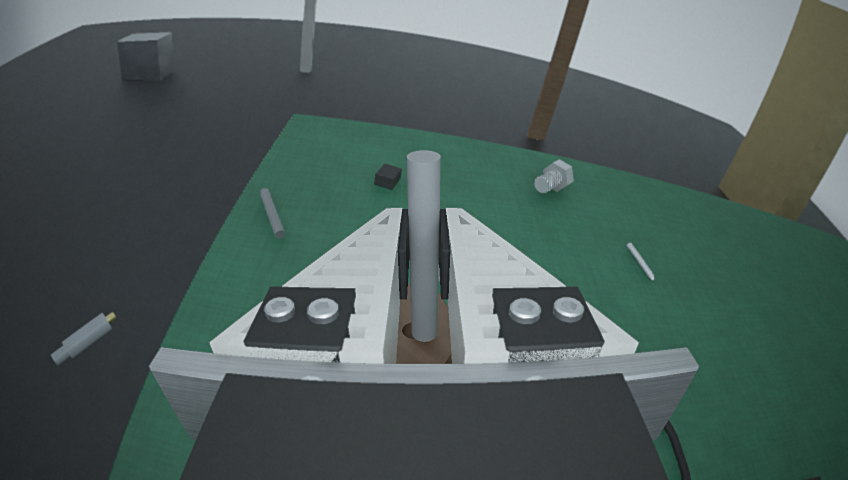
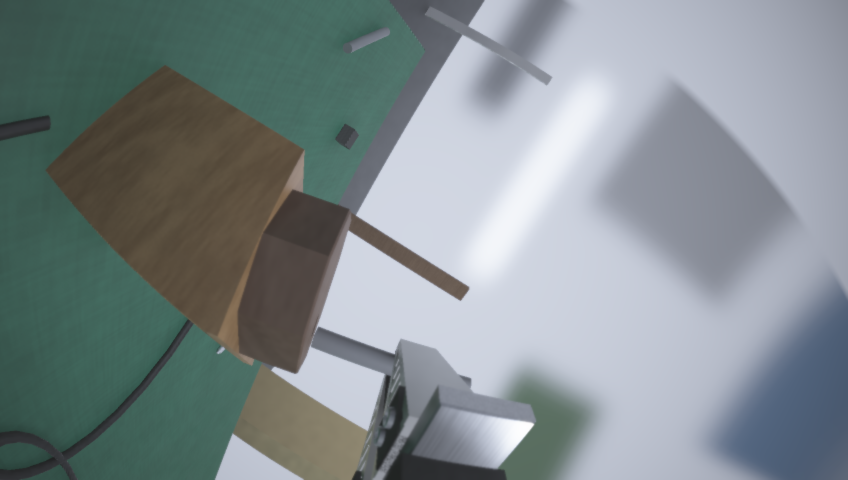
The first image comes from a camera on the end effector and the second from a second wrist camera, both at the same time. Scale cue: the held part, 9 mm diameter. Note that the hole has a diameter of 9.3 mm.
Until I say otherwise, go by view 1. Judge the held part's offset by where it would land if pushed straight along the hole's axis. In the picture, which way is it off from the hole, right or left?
right

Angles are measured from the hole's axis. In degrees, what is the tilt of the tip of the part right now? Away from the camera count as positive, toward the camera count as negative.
+4.2°

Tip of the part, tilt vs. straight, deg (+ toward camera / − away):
-4.2°

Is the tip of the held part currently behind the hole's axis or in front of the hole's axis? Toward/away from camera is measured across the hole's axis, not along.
in front

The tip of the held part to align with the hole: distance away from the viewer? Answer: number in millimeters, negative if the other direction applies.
3
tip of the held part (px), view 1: (424, 332)
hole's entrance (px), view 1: (415, 330)
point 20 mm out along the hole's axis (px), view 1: (414, 284)
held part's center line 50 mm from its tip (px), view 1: (423, 206)
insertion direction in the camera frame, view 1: [0.00, 0.88, 0.48]
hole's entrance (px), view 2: (315, 325)
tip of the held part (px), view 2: (314, 336)
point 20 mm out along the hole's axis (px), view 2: (362, 341)
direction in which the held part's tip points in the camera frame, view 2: [-0.94, -0.35, -0.06]
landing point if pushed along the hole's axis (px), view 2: (311, 335)
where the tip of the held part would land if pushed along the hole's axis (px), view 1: (424, 335)

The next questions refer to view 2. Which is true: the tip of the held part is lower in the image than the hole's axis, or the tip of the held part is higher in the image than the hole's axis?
lower

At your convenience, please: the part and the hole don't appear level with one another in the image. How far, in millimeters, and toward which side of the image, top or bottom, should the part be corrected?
Toward the top, 4 mm
